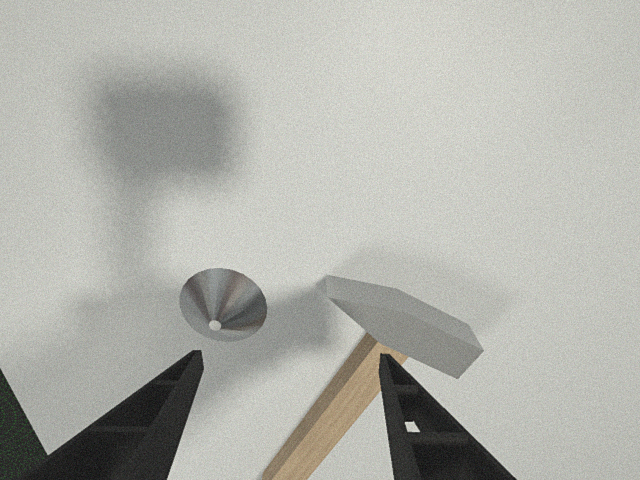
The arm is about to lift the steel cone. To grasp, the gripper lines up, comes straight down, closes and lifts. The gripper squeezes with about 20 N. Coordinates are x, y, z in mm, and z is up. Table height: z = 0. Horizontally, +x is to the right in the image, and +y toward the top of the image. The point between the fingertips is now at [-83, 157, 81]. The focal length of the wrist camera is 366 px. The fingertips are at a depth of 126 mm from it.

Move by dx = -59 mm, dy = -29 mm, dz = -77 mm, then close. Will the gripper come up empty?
Yes

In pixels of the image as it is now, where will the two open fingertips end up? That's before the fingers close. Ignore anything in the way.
[146, 304] and [253, 306]

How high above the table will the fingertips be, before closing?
4 mm
